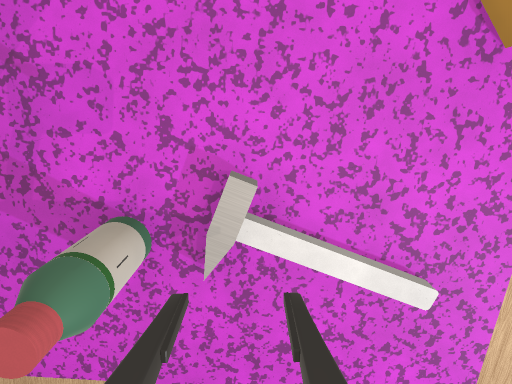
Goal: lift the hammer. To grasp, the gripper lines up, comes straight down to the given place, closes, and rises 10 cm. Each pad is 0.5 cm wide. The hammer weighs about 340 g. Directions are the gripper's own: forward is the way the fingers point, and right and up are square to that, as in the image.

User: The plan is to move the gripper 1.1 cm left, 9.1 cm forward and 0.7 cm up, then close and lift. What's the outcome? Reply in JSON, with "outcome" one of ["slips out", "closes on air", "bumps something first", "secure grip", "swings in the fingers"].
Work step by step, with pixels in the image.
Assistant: Open fingertips: (199, 219) and (256, 219)
Their height above the table: 2.9 cm
Way in: clear.
Between the pads: nothing. They close 0.6 cm short of it.
Answer: {"outcome": "closes on air"}
